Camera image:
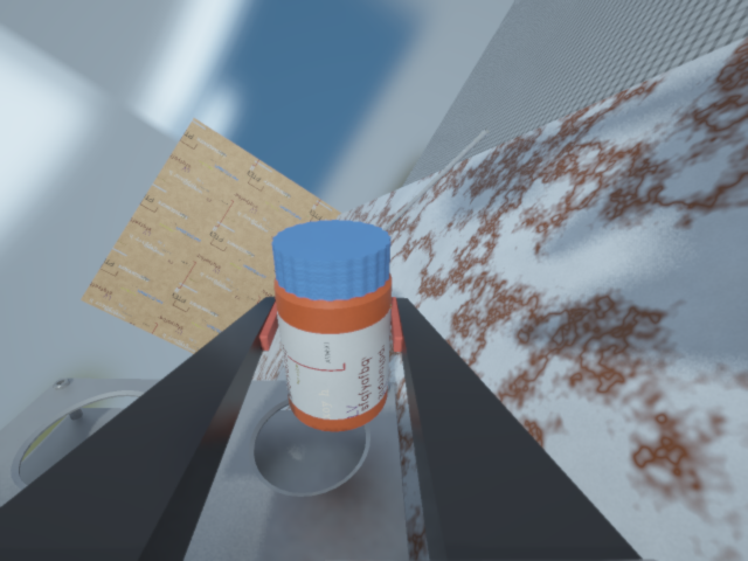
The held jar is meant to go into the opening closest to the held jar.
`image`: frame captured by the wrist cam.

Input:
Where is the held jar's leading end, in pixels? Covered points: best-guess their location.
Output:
(338,394)

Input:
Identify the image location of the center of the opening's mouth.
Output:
(310,436)

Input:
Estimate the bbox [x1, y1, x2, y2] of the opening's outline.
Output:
[253, 395, 365, 490]

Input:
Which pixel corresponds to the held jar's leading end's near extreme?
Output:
(342,430)

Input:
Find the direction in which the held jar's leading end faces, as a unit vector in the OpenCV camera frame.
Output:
[-0.01, 0.90, 0.44]

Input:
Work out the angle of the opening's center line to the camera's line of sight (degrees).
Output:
39.9 degrees

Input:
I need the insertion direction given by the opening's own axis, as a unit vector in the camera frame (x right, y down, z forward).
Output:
[-0.01, 0.90, 0.44]

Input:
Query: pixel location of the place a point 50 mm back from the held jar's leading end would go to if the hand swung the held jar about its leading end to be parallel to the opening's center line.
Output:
(334,279)

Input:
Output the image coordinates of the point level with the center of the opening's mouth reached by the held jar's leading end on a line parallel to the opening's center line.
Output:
(340,436)

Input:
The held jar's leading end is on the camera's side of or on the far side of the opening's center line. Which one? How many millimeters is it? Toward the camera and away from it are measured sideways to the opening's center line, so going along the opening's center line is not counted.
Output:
camera's side, 2.0 mm

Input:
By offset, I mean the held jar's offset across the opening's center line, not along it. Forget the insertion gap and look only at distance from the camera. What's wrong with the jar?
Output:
Too close to the camera.
